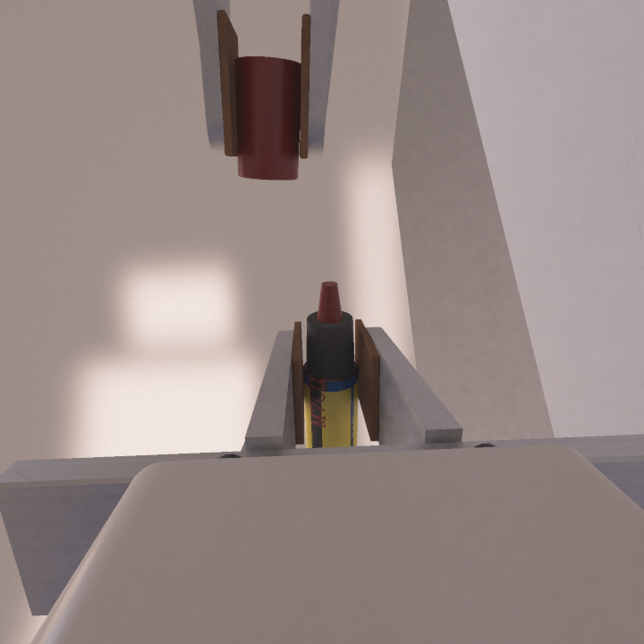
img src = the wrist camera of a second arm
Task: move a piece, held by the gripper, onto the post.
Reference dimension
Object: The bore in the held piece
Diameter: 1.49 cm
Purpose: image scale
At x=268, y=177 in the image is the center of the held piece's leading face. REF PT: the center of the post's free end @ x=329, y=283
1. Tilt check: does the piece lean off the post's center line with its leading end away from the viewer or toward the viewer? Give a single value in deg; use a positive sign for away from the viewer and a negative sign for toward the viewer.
0
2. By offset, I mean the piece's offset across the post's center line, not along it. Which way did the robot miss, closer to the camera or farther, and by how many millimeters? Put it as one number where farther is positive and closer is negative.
+31.0 mm
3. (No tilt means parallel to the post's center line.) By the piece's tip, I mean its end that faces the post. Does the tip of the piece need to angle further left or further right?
Further right
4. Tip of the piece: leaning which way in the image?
Left
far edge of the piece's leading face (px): x=269, y=175
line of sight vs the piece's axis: 86 degrees
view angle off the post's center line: 72 degrees
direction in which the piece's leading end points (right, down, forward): [-0.06, 0.91, 0.42]
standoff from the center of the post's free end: 25.2 mm
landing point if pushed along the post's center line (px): x=273, y=257
